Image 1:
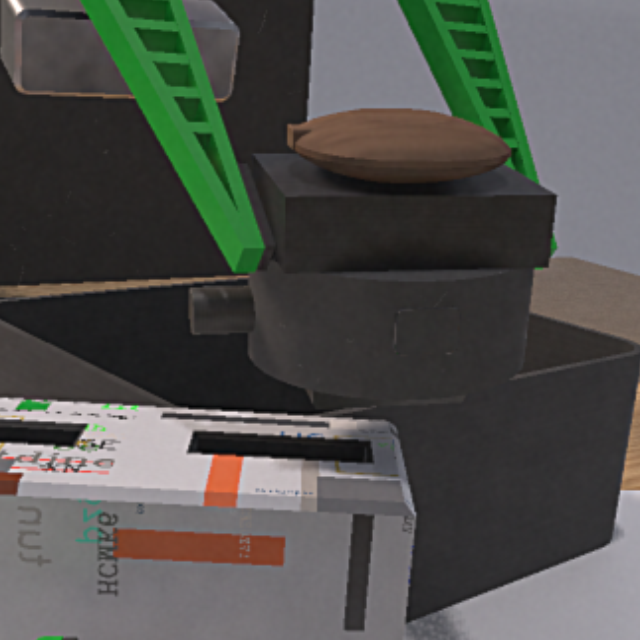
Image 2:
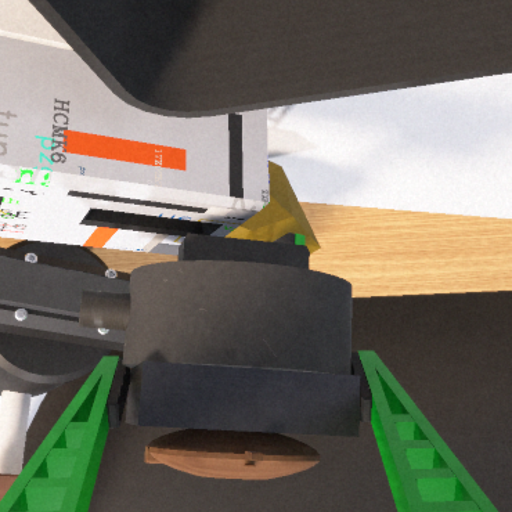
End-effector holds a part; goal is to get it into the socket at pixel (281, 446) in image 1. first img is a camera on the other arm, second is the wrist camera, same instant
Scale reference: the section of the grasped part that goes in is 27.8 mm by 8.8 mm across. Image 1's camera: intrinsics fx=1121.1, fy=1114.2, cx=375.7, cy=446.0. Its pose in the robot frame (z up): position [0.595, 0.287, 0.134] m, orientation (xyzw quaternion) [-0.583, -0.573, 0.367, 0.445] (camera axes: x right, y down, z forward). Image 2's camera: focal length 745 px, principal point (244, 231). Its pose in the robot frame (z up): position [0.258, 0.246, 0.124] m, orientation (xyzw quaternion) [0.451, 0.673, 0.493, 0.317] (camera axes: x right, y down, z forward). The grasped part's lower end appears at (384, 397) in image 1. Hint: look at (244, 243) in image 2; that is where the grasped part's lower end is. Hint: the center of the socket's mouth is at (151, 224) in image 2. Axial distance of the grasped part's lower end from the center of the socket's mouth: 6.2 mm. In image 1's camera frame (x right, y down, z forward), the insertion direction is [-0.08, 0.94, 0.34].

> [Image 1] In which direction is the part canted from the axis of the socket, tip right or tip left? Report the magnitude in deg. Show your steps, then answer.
Tip at (384, 397)
30 mm back along its center line: (393, 232)
If it were straight, that would be at (399, 229)
The difference has a component of 5.6 px left
At about 5.92 px/mm, that's 5.6 / 5.92 = 0.9 mm
Its rear end leans asin(0.9 / 30) = 2° that way, so its tip points right
So: right, 2°

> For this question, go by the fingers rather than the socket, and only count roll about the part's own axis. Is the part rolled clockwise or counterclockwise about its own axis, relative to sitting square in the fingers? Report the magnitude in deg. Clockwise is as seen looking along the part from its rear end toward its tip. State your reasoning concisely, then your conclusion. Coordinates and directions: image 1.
Across its tip, its midline runs from (311, 400) to (454, 393)
Square in the fingers, that would run from (316, 406) to (448, 387)
So it's rolled about 12° clockwise
So: clockwise, 12°

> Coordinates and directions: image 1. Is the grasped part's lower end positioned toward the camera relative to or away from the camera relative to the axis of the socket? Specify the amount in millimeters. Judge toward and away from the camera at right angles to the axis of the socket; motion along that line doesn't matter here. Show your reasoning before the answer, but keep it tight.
Image 1: tip at (384, 397), socket at (281, 446)
Image 2: tip at (244, 243), socket at (151, 224)
Let g be the gap along the axis, d the offset away from image 1's camera, and s the offset to the right in image 1
s ≈ 17.1 mm
In image 1 it looks 10.0 mm out along the axis: 0.94 g + 0.34 d - 0.02 s = 10.0
In image 2 it looks 3.8 mm out along the axis: 0.95 g - 0.3 d + 0.11 s = 3.8
Solving: g = 6.2 mm, d = 13.3 mm
So: away, 13.3 mm

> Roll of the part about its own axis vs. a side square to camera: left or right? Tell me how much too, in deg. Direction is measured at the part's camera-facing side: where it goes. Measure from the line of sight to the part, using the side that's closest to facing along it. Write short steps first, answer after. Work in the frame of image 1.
Across its tip, its midline runs from (311, 400) to (454, 393)
Square to the camera, that would run from (310, 392) to (458, 401)
So it's rolled about 16° right
So: right, 16°

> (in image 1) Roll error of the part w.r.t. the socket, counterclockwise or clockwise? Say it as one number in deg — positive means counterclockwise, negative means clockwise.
11

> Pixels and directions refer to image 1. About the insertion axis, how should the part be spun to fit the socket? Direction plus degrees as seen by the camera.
CW 11°

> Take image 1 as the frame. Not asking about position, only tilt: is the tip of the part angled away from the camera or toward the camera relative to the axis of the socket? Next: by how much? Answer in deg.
away, 5°

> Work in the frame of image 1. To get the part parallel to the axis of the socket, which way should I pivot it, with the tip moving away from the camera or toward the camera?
toward
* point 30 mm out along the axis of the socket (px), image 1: (291, 272)
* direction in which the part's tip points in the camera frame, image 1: [-0.05, 0.90, 0.42]
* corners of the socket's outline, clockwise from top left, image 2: (94, 209), (217, 225), (202, 237), (84, 223)
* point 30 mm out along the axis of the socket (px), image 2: (148, 355)
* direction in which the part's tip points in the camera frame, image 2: [0.05, -0.97, 0.24]
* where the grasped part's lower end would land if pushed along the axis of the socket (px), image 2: (243, 217)
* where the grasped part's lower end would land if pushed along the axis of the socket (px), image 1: (381, 429)
